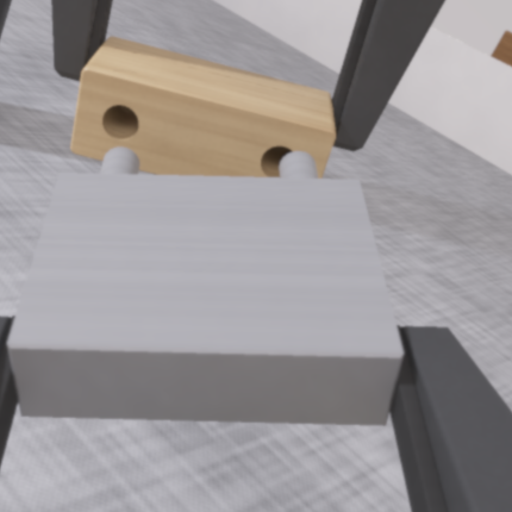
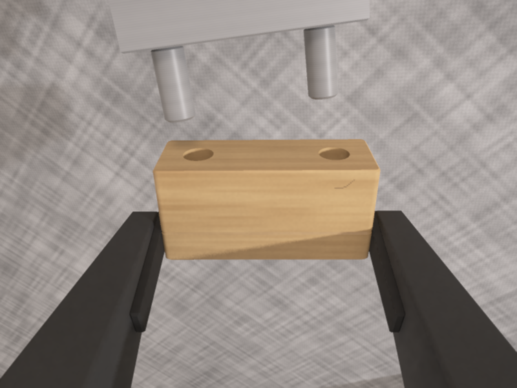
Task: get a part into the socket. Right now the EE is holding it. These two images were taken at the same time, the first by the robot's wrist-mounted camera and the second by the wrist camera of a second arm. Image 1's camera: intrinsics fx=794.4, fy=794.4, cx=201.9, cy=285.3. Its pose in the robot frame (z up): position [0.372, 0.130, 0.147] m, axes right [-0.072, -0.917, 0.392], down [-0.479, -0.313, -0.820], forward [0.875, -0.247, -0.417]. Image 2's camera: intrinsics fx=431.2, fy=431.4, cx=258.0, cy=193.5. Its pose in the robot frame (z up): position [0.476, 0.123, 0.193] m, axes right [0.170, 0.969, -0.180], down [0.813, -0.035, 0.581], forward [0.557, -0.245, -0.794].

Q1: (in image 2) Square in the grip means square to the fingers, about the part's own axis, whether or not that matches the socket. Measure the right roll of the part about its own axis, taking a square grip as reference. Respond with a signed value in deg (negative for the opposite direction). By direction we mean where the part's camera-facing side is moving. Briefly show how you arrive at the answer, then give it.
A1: Across its leading end, its midline runs from (165, 121) to (336, 94)
Square in the fingers, that would run from (165, 121) to (336, 94)
So it's rolled about 0°
Answer: 0

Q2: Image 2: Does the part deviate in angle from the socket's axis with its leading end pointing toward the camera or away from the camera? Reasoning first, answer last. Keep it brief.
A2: Leading end at (253, 107)
20 mm back along its center line: (241, 12)
If it were straight, that would be at (251, 12)
The difference has a component of 1.5 px away from the camera
At about 0.64 px/mm, that's 1.5 / 0.64 = 2.3 mm
Its rear end leans asin(2.3 / 20) = 7° that way, so its leading end points toward the camera
Answer: Toward

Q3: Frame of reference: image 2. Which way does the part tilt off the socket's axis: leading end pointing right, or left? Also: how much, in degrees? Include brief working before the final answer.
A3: Leading end at (253, 107)
20 mm back along its center line: (241, 12)
If it were straight, that would be at (251, 12)
The difference has a component of 10.2 px left
At about 4.85 px/mm, that's 10.2 / 4.85 = 2.1 mm
Its rear end leans asin(2.1 / 20) = 6° that way, so its leading end points right
Answer: Right, 6 degrees

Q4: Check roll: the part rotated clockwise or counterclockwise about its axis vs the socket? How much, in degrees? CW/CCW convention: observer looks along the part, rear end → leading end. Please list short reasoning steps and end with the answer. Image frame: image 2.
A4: Across its leading end, its midline runs from (165, 121) to (336, 94)
Matched to the socket, that would run from (167, 117) to (341, 97)
So it's rolled about 12° counterclockwise
Answer: Counterclockwise, 12 degrees

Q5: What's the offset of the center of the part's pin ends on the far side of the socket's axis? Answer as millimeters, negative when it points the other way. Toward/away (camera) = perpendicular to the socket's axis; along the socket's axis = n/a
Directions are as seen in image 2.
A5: -1.3

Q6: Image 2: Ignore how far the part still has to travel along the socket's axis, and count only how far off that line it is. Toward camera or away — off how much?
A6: 1.3 mm toward the camera.
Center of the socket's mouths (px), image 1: (200, 143)
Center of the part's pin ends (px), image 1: (209, 163)
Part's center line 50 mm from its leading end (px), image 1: (205, 346)
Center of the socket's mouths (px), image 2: (265, 153)
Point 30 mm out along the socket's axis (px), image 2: (265, 22)
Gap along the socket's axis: 12.1 mm
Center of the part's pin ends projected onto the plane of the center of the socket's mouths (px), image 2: (254, 156)
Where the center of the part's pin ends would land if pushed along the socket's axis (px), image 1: (215, 140)
